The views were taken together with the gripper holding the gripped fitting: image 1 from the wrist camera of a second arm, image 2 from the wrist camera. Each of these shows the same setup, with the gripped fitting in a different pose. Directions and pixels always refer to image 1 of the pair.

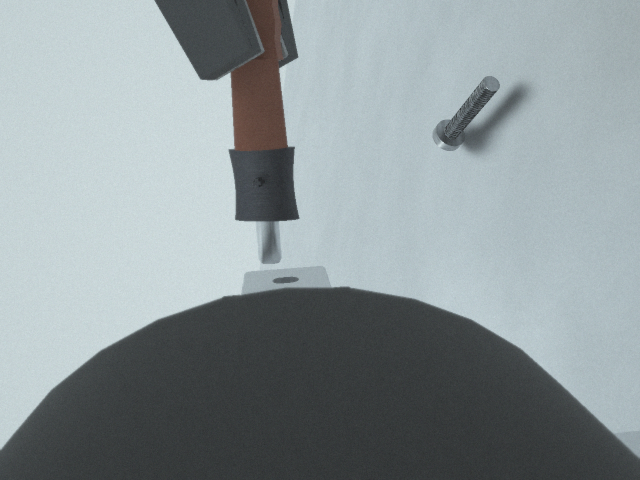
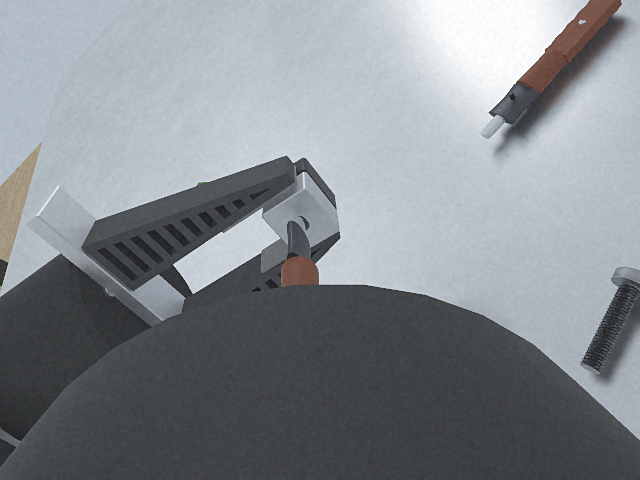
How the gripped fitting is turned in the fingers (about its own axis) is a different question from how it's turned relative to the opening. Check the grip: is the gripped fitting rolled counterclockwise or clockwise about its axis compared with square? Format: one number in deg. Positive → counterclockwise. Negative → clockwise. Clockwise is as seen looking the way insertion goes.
16.3
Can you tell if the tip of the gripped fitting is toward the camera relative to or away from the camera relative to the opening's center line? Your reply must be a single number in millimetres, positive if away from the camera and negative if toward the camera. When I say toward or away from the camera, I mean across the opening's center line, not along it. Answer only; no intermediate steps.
1.1
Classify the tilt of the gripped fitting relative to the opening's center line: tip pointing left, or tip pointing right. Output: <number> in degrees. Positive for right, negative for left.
0.0
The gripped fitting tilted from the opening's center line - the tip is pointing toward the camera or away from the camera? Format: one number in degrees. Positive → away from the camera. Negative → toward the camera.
0.1
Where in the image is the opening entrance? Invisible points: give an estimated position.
[285, 280]
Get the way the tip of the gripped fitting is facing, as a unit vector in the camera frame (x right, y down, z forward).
[0.06, 0.96, 0.27]
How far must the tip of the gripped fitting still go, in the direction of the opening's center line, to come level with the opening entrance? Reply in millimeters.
4.3 mm

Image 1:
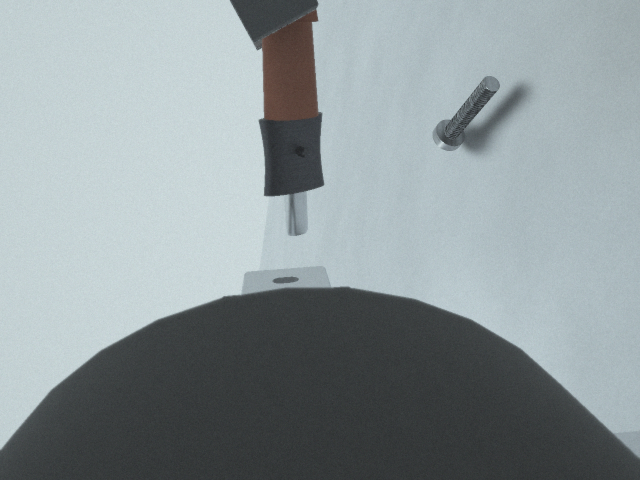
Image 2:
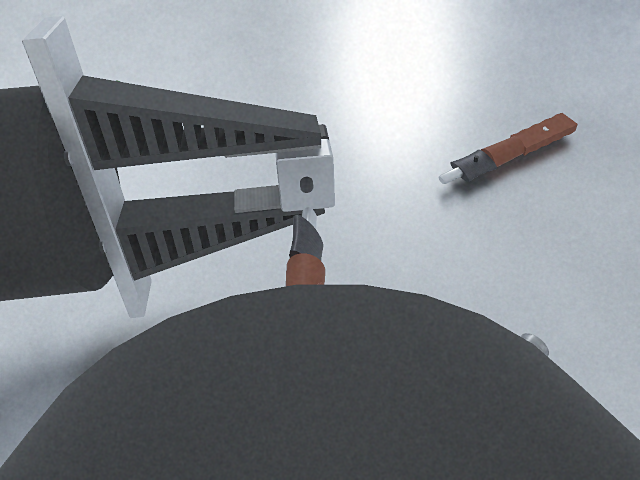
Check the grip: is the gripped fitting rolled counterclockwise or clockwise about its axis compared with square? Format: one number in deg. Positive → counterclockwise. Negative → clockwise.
28.4
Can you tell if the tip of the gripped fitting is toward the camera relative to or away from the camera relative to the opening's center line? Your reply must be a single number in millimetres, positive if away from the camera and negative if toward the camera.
0.0
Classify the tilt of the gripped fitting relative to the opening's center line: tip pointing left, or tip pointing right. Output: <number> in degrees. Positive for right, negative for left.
-0.9
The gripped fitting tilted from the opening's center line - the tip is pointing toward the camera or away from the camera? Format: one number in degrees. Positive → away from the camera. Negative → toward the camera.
6.7
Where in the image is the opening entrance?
[285, 280]
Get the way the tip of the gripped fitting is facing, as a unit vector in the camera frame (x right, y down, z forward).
[0.03, 0.93, 0.38]
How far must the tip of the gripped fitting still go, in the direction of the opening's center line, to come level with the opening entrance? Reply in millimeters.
11.0 mm
